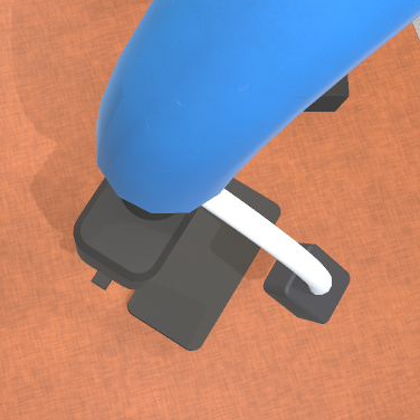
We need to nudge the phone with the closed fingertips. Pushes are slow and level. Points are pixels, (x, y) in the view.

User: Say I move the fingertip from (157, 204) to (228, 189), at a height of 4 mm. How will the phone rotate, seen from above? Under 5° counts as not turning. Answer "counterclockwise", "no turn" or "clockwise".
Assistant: clockwise
